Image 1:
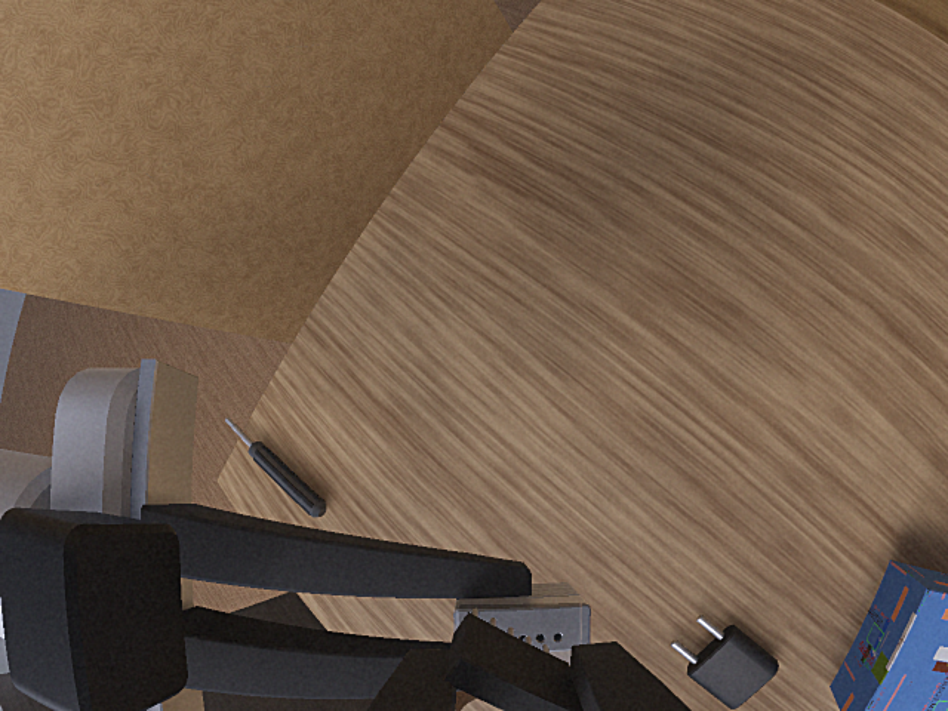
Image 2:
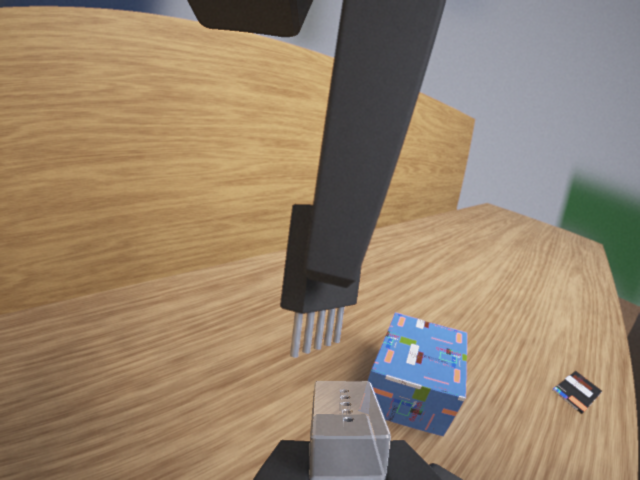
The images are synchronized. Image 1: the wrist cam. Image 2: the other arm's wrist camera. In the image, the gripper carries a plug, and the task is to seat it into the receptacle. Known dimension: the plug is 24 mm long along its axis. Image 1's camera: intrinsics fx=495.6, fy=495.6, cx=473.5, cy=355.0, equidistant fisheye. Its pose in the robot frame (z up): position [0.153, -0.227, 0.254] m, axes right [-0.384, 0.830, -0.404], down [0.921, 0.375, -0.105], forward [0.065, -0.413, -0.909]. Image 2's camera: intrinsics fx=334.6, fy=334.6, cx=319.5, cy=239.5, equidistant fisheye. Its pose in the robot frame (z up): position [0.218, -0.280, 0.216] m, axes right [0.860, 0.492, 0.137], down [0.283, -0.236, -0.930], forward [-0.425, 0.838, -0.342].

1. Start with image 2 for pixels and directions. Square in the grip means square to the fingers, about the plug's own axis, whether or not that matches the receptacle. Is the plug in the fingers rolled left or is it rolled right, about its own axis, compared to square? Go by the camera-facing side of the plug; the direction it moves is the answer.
Left
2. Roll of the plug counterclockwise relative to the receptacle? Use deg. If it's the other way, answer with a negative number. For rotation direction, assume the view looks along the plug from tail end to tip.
-31
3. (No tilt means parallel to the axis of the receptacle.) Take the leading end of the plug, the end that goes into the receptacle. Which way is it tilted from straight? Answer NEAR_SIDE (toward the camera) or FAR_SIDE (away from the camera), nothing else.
FAR_SIDE
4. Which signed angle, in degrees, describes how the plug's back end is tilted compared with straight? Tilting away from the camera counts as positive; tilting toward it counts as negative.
-2°
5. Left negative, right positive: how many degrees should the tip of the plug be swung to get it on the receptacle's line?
6°
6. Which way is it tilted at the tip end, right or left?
left
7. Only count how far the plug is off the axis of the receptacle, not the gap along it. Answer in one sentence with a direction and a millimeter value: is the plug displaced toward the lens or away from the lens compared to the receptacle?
It is displaced 3.5 mm toward the lens.
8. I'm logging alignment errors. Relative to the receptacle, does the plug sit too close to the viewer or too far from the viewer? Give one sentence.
It sits too close to the viewer.
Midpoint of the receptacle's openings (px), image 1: (523, 639)
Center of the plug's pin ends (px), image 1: (510, 630)
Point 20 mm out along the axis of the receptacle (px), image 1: (533, 676)
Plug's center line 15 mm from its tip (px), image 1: (513, 669)
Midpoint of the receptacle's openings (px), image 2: (346, 403)
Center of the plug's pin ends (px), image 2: (317, 348)
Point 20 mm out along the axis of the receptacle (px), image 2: (350, 305)
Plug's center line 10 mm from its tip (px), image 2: (323, 294)
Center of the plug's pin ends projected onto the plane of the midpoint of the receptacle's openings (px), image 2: (315, 410)
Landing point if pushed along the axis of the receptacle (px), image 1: (506, 612)
